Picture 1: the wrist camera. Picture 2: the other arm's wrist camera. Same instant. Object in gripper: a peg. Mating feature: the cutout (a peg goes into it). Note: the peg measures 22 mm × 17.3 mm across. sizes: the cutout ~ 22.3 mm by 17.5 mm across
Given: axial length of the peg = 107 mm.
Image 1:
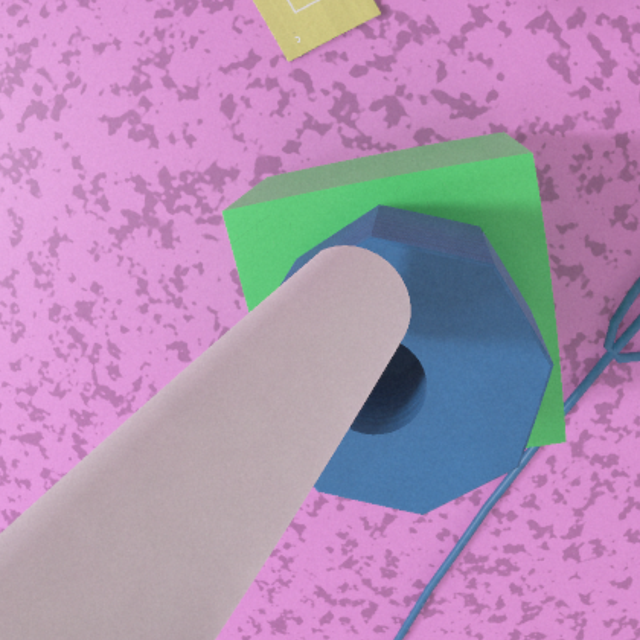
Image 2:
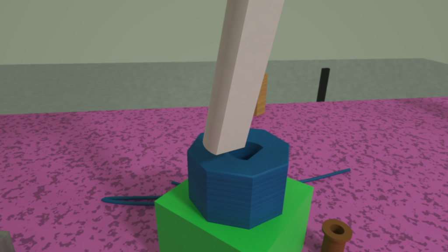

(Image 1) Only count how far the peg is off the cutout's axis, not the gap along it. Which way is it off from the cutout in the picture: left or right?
Left
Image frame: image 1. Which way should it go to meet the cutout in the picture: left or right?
Right
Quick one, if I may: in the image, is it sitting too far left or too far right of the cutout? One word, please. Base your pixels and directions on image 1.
left
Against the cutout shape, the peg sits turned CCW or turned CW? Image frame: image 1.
CW
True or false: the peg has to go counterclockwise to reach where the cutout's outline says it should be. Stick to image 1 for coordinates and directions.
True.
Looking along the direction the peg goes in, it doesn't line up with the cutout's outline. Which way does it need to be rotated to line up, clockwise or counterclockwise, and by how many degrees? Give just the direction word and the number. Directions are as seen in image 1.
counterclockwise 18
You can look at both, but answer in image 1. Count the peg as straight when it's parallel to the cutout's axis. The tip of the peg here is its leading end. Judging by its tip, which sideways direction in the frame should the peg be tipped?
Left
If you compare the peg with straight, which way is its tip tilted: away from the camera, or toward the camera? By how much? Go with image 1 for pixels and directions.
Toward the camera, 4 degrees
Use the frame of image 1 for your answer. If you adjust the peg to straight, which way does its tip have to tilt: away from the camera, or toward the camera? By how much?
Away from the camera, 4 degrees
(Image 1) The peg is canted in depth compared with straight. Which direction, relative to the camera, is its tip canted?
Toward the camera
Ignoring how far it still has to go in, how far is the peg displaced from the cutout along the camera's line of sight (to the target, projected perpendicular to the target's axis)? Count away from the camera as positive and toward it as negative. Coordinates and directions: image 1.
-20.6 mm
